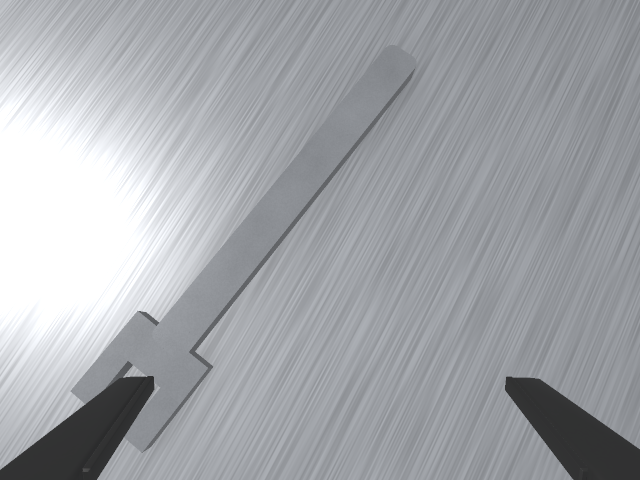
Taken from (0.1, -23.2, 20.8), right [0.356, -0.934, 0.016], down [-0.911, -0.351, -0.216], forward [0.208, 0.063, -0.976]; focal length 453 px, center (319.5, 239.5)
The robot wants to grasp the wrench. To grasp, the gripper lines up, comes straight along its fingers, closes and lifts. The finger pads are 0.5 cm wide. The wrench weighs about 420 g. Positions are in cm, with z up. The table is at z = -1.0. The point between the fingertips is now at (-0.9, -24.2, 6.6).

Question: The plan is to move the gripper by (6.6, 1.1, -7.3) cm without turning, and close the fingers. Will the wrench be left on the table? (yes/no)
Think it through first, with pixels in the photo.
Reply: Open fingertips: (243, 228) and (457, 229)
Their height above the table: 0.4 cm
Way in: a finger hits the wrench at (237, 235).
Answer: yes

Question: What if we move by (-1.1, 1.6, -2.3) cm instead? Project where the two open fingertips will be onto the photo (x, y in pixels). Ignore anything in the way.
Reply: (121, 388) and (424, 389)

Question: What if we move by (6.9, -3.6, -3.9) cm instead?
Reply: (340, 240) and (595, 242)

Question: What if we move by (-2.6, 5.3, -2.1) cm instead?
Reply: (0, 393) and (310, 394)

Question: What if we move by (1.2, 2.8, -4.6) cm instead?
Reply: (142, 318) and (400, 319)

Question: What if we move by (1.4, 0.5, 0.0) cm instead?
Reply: (159, 331) and (501, 333)
